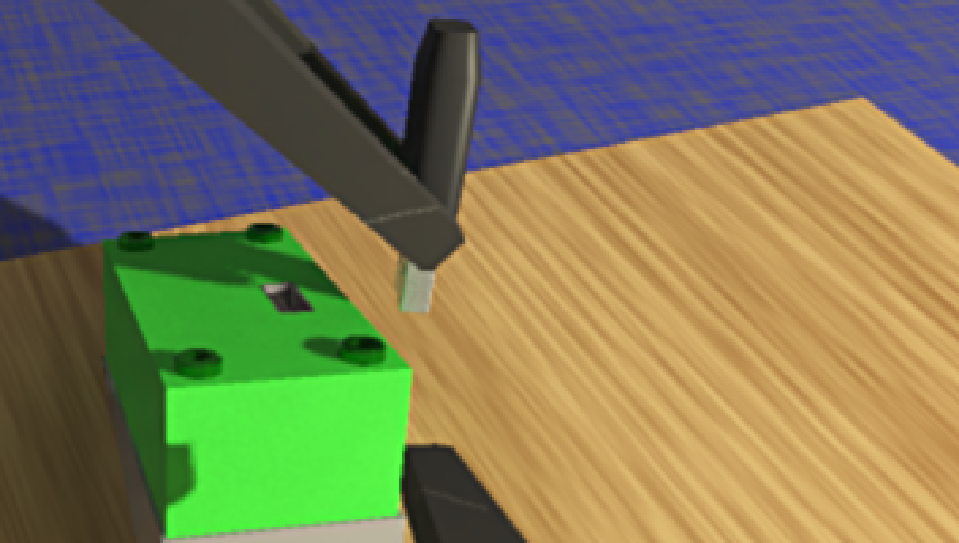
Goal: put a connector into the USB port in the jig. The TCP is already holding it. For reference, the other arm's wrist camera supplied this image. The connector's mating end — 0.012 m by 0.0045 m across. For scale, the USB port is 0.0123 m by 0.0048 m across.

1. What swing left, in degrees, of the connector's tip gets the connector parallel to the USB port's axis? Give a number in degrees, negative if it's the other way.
-3
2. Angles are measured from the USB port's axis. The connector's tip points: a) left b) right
a
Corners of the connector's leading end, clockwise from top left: (393, 285), (421, 287), (428, 314), (399, 312)
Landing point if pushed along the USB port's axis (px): (410, 301)
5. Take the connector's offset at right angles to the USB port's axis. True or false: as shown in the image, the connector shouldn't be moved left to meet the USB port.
False
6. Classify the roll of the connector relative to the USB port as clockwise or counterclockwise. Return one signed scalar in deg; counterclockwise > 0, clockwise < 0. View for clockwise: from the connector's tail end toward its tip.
-16
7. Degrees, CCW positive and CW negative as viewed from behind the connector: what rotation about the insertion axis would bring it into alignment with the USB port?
16°
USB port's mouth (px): (286, 297)
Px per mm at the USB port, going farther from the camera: 2.2
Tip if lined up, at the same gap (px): (286, 296)
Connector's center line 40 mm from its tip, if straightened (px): (435, 39)
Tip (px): (410, 299)
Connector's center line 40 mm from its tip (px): (451, 39)
